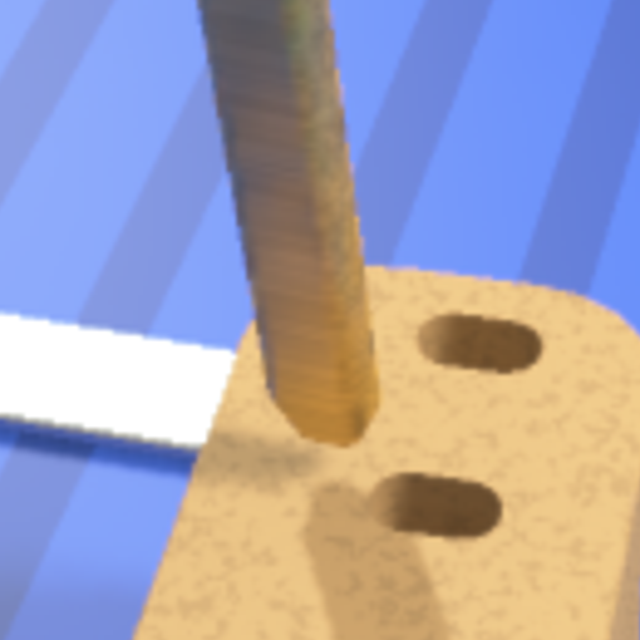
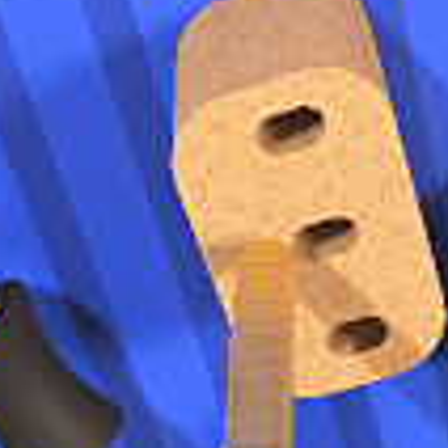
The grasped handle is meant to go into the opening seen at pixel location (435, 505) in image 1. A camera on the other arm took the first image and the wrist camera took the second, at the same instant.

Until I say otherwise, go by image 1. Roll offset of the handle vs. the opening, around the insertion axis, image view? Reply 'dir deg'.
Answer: cw 10.6

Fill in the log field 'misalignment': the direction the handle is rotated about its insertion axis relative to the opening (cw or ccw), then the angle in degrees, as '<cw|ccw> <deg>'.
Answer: cw 10.6

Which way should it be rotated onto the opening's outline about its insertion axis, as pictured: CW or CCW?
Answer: CCW

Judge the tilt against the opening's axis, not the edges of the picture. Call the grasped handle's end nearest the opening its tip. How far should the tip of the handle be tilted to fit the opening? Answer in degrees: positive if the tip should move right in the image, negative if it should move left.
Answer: -3.5°

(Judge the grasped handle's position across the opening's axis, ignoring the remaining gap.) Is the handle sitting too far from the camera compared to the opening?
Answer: Yes

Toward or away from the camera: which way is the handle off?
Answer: Away from the camera

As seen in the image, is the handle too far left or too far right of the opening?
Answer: Too far left
